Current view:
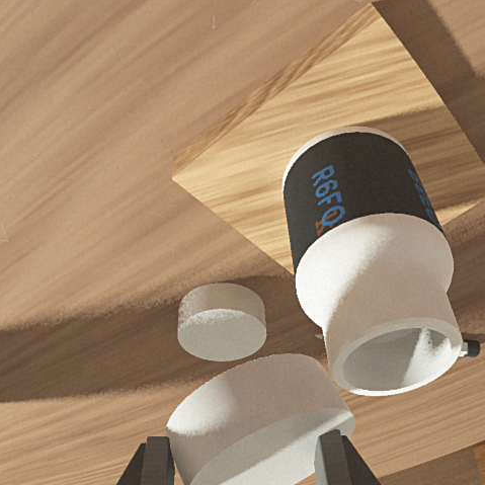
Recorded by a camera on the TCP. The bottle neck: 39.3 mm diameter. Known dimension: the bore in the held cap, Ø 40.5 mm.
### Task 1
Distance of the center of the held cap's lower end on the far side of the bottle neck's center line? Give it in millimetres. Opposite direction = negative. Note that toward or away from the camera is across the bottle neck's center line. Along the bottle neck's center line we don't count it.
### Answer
-9

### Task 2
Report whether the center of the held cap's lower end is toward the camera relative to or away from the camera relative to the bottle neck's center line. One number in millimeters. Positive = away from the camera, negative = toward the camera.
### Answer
-9

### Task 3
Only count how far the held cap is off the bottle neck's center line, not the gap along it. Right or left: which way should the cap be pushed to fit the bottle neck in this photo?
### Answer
It should be pushed to the right.

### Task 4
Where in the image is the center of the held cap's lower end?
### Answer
(247, 409)

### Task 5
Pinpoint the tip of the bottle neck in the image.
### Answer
(397, 362)

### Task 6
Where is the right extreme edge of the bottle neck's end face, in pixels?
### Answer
(460, 350)

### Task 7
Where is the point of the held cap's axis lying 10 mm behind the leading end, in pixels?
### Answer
(263, 440)

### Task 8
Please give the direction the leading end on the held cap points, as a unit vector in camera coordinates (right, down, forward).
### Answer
[-0.39, -0.62, 0.68]

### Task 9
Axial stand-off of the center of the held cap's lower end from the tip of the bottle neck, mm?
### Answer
13 mm
